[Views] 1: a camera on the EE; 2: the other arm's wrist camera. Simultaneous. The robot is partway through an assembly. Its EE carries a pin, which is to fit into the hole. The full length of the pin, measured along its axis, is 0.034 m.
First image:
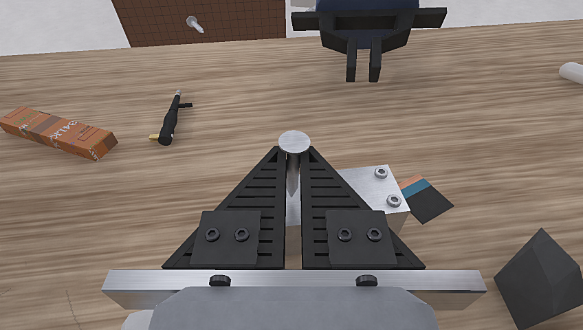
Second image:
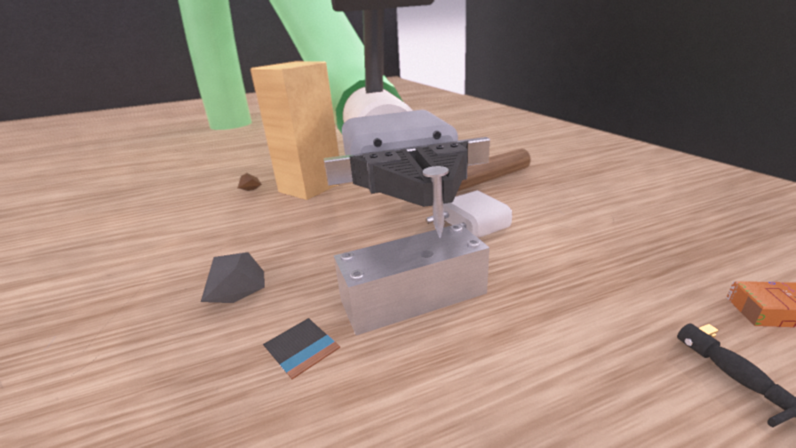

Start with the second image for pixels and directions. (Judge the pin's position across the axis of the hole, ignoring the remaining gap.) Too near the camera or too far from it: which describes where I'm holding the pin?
Too far from it.
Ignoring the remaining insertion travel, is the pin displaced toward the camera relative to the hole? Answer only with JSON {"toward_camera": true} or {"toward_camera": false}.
{"toward_camera": false}
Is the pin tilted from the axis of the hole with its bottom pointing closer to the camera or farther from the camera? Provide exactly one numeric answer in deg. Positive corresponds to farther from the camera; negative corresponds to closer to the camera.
-1
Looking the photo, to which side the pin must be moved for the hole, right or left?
Left
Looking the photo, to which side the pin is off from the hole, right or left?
Right
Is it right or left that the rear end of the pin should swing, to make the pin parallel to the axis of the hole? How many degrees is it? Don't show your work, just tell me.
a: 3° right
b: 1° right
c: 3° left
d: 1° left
a
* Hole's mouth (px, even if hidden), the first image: (311, 187)
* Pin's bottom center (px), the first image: (291, 196)
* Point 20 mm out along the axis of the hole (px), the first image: (313, 156)
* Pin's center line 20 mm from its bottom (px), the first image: (292, 167)
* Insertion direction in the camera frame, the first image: [0.01, 0.68, 0.73]
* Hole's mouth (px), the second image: (426, 253)
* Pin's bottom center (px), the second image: (439, 237)
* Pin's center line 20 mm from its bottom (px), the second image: (437, 199)
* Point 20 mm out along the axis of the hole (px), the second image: (425, 215)
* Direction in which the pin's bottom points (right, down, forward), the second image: [0.11, 0.89, 0.44]
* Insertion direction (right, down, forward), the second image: [0.06, 0.88, 0.47]
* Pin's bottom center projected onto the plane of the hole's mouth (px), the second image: (440, 242)
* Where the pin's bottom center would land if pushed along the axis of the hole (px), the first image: (291, 200)
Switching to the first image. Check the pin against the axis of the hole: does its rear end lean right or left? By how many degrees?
2° right
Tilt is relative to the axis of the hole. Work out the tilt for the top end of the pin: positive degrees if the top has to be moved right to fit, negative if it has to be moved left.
-2°
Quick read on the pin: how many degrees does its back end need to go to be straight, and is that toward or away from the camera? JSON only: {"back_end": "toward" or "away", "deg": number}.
{"back_end": "away", "deg": 2}
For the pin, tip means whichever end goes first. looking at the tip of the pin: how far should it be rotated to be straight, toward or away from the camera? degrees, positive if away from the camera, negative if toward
-2°
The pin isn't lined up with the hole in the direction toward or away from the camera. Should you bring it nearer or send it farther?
Farther
